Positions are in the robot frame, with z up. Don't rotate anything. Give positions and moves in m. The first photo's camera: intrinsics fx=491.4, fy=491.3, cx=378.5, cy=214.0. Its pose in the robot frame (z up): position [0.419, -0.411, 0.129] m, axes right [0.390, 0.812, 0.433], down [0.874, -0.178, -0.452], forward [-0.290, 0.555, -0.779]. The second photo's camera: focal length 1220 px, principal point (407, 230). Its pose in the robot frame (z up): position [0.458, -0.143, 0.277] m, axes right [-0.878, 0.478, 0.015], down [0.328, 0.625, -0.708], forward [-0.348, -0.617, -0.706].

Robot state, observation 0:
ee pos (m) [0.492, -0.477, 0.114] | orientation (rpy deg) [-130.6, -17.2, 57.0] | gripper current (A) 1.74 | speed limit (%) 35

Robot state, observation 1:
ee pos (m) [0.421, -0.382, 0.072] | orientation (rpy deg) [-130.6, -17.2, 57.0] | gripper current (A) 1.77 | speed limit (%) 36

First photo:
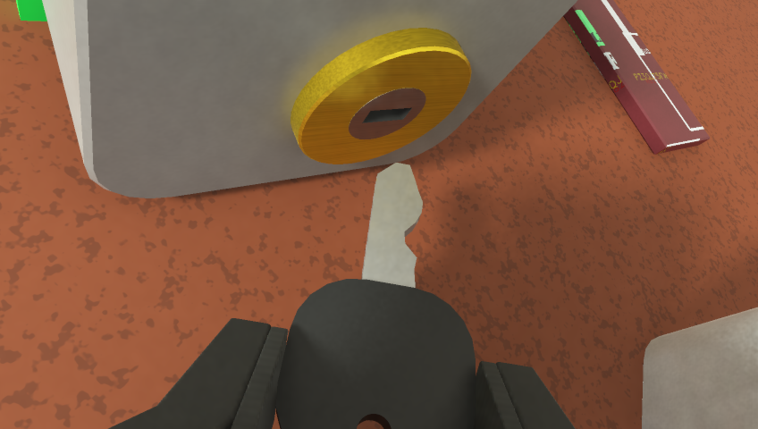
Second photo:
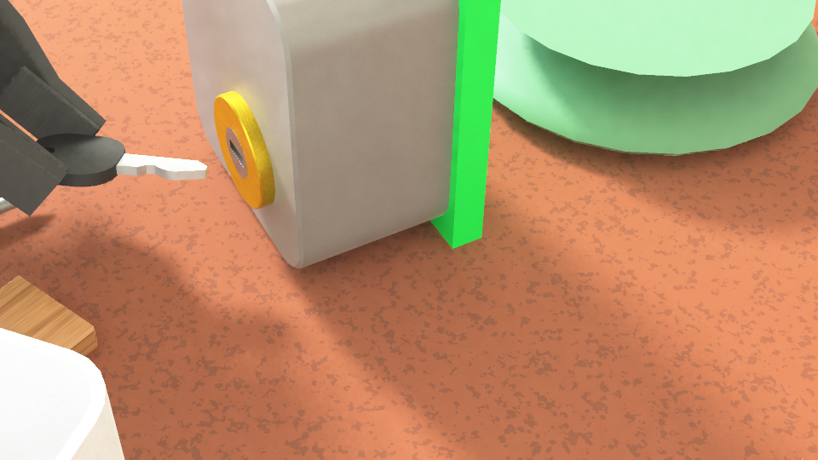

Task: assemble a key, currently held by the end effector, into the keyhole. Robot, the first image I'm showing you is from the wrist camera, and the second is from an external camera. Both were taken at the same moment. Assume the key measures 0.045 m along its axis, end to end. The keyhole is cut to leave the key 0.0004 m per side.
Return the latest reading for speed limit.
36%

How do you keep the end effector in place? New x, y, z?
[0.421, -0.382, 0.072]

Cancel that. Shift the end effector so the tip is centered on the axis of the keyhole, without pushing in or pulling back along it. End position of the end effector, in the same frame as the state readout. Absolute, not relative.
[0.421, -0.382, 0.075]

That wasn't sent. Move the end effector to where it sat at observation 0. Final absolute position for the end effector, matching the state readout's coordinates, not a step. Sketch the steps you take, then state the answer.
Now at [0.421, -0.382, 0.072]
Move by [0.071, -0.095, 0.042]
x: 0.421 + 0.071 = 0.492
y: -0.382 - 0.095 = -0.477
z: 0.072 + 0.042 = 0.114
=> [0.492, -0.477, 0.114]
